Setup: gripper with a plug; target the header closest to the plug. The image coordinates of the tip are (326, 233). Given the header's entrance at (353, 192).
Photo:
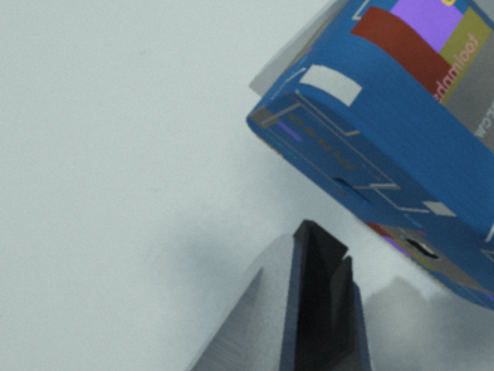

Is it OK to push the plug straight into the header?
Yes. It's lined up and straight, so push it straight in.
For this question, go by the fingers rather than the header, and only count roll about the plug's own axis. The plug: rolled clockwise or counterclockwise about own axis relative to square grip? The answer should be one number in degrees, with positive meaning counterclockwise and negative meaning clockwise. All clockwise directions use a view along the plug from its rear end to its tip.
0
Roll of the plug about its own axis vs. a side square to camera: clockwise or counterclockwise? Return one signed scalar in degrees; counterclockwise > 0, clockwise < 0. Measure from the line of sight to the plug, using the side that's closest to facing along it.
-21
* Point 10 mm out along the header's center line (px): (329, 228)
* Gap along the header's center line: 11 mm
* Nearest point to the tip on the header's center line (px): (326, 233)
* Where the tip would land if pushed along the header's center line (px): (353, 192)
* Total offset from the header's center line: 0 mm
